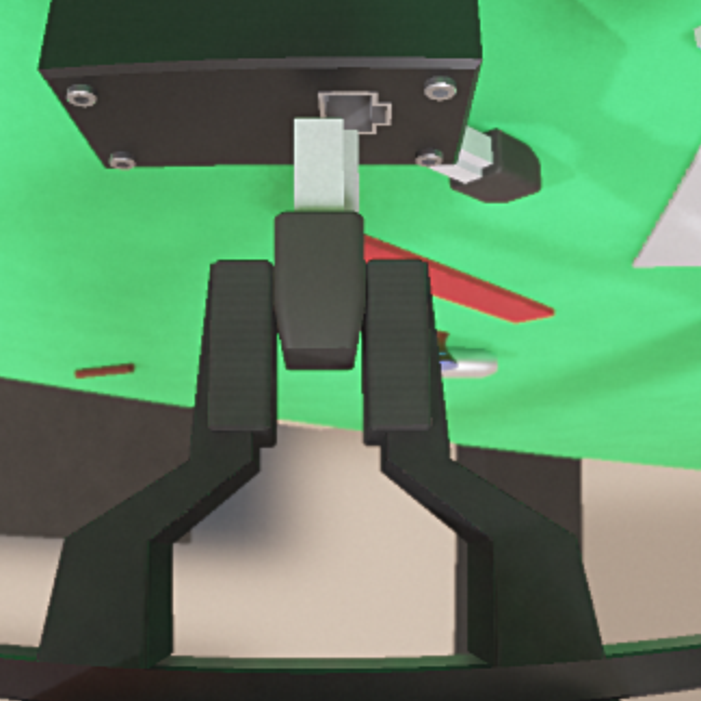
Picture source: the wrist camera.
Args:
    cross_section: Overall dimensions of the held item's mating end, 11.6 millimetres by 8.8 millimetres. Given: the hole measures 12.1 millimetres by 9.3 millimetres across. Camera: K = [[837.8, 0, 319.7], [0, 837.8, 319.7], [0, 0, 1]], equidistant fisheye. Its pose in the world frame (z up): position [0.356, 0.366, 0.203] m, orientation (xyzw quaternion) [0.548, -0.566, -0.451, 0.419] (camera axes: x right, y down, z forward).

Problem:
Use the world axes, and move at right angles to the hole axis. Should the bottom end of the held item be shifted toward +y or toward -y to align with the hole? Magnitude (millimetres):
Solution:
-y, 4.2 mm
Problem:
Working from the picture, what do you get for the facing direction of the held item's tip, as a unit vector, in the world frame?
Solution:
[-0.04, 0.03, -1.00]
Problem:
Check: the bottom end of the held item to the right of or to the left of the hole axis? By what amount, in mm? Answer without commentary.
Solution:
left, 4.3 mm
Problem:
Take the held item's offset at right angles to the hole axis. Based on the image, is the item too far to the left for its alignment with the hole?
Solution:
Yes
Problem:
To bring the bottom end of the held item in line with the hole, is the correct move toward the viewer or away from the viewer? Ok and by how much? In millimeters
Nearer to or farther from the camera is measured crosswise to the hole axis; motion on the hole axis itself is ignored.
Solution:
away, 3.5 mm
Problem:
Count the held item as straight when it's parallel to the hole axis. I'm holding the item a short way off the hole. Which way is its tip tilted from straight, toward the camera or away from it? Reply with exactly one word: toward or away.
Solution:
away
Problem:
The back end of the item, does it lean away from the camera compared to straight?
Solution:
No
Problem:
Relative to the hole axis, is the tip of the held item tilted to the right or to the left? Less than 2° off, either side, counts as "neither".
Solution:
neither
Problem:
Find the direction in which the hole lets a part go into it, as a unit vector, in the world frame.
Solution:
[0.00, 0.00, -1.00]
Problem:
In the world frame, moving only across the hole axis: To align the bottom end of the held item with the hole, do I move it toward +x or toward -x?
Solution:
-x
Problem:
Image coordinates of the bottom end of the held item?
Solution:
(318, 137)
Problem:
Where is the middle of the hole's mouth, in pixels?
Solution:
(348, 114)
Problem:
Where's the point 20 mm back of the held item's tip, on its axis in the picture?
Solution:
(319, 266)
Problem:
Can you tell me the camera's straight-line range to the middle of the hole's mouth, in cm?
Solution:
12.8 cm
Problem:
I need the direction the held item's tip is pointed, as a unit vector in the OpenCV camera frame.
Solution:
[0.00, -0.96, 0.28]
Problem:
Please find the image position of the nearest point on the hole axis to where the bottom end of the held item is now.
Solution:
(348, 147)
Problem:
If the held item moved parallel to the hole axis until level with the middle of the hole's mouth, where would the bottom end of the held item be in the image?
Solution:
(319, 102)
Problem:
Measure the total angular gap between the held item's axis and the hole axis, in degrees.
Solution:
3°
